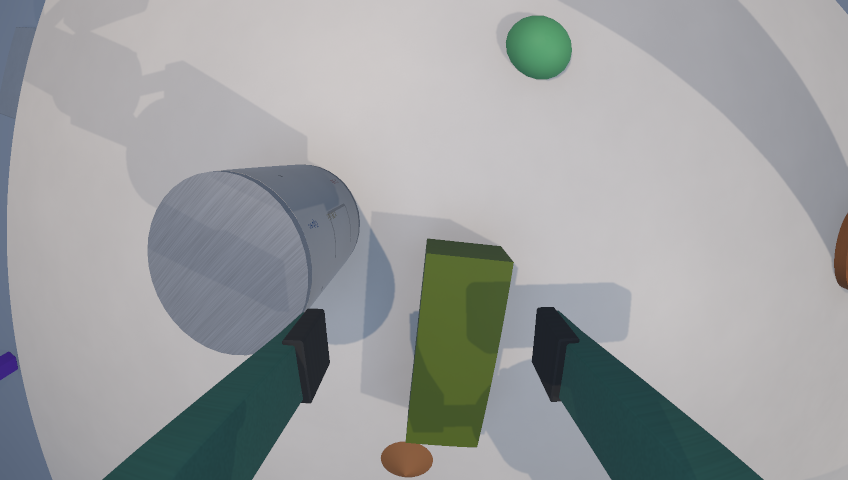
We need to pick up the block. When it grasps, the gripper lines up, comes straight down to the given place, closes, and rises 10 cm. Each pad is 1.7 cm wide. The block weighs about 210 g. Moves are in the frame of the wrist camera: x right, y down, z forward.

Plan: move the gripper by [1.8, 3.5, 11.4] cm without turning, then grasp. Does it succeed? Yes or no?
Yes
